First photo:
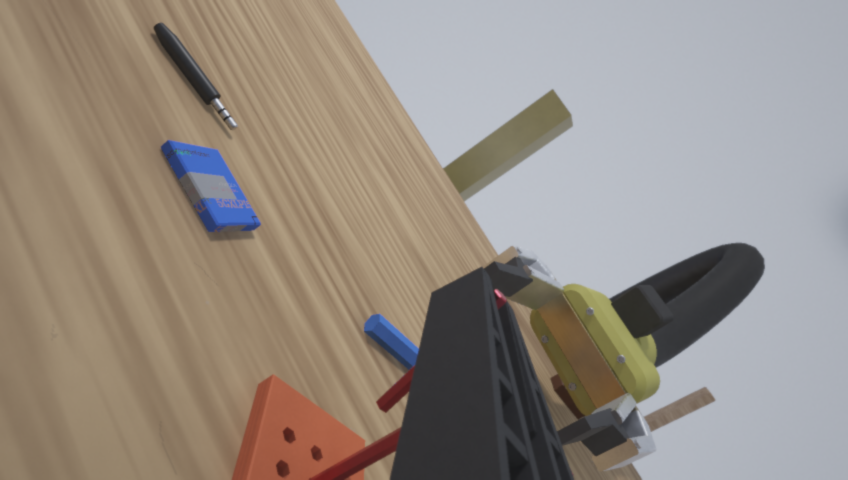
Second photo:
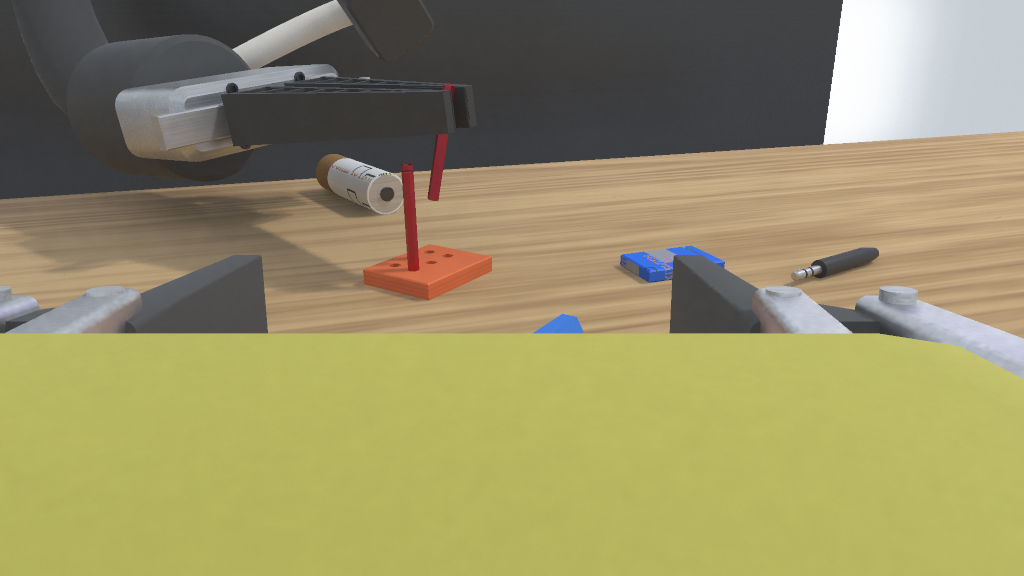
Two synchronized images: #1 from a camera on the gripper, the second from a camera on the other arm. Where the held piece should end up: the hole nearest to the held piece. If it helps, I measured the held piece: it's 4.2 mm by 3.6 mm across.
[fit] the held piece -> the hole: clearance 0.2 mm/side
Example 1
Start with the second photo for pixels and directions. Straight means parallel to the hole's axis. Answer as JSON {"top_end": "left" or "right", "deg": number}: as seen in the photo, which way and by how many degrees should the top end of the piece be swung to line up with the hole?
{"top_end": "left", "deg": 10.9}

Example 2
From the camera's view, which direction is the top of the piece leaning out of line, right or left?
Right

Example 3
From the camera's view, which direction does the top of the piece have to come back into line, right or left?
Left

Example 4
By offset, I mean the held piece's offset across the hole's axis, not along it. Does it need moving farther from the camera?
No.

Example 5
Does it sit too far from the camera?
Yes.

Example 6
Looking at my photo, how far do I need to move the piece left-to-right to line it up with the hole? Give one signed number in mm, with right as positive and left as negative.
-1.8 mm

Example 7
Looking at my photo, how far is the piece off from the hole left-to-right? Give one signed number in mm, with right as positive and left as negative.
+1.8 mm

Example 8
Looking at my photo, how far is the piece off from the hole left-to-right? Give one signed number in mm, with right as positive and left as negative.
+1.8 mm
